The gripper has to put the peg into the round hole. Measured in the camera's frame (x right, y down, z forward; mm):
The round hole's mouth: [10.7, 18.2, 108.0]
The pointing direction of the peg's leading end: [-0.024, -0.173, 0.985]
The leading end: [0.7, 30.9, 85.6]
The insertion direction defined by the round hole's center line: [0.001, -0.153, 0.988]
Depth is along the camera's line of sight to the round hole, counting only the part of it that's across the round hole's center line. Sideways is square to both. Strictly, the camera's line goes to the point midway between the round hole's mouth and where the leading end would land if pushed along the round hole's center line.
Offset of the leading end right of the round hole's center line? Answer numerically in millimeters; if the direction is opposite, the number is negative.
-11.2
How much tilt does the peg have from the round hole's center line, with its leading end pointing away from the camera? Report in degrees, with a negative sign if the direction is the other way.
-1
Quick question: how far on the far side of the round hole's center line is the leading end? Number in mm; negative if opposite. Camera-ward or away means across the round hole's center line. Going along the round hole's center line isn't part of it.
7.6
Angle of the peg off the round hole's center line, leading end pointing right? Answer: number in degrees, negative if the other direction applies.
-1
